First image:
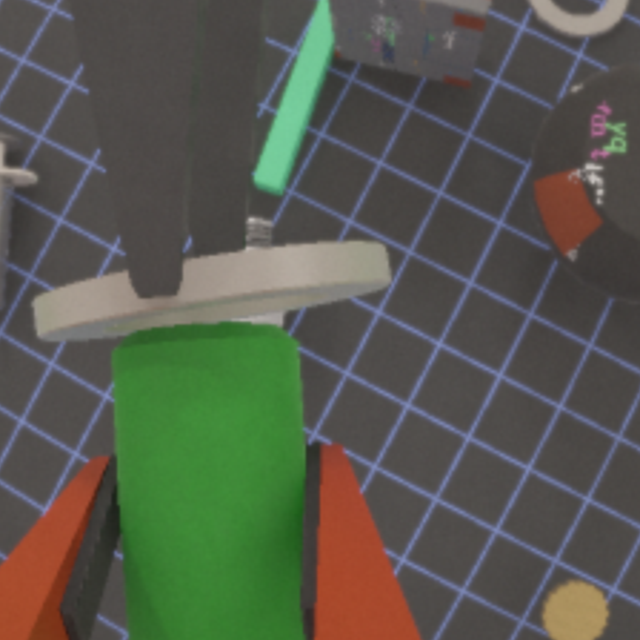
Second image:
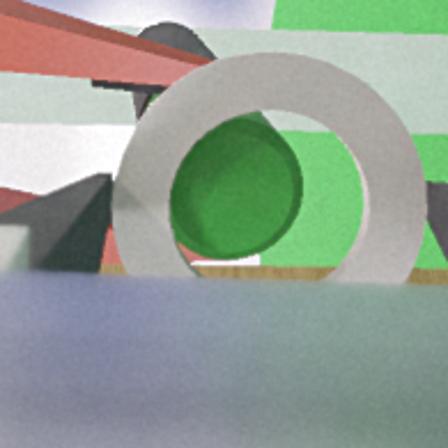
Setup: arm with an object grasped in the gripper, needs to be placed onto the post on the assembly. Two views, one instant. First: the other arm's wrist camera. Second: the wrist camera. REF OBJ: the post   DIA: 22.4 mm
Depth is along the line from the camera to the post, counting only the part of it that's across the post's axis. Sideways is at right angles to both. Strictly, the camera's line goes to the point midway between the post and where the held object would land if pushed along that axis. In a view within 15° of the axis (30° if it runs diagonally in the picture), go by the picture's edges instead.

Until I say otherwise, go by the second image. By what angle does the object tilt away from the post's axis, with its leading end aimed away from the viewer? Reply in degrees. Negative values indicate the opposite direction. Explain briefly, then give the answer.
If it were straight, the object would be seen about 18° from end-on
It's seen about 11° from end-on
Its rear end leans 18 - 11 = 7° toward the viewer, so its leading end points away from the viewer
So: +7
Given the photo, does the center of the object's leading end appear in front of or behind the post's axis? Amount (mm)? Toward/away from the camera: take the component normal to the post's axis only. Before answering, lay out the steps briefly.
The second image: leading end at (266, 204), post at (231, 193)
The first image: leading end at (215, 313), post at (203, 332)
Let g be the gap along the axis, d the offset away from the second image's camera, and s the offset to the right in the second image
s ≈ 3.8 mm
In the second image it looks 3.6 mm out along the axis: 0.29 g + 0.96 d - 0.04 s = 3.6
In the first image it looks 2.2 mm out along the axis: 0.99 g - 0.04 d - 0.11 s = 2.2
Solving: g = 2.8 mm, d = 3.1 mm
So: behind, 3.1 mm
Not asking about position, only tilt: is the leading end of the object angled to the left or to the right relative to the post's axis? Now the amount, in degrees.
right, 2°
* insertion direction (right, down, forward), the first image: [0.06, 0.98, -0.18]
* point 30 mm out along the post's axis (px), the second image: (262, 258)
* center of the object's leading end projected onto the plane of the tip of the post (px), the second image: (263, 199)
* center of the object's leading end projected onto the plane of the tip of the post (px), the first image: (216, 335)
